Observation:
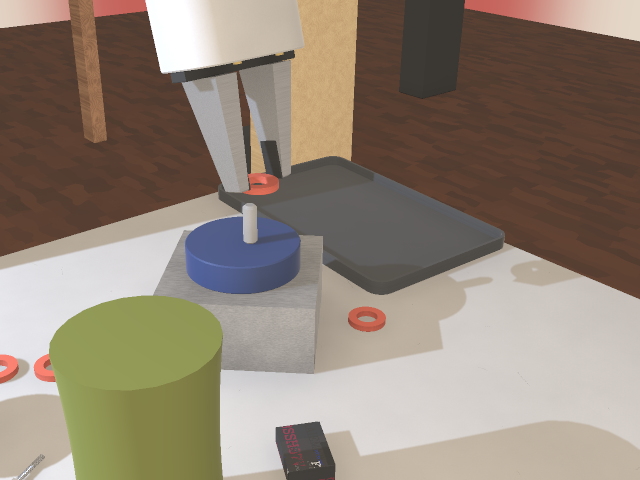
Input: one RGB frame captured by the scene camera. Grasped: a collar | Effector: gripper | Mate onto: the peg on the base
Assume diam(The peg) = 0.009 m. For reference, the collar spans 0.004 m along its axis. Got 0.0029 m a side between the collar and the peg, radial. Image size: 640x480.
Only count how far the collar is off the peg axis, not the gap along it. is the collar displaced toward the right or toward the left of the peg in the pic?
toward the right
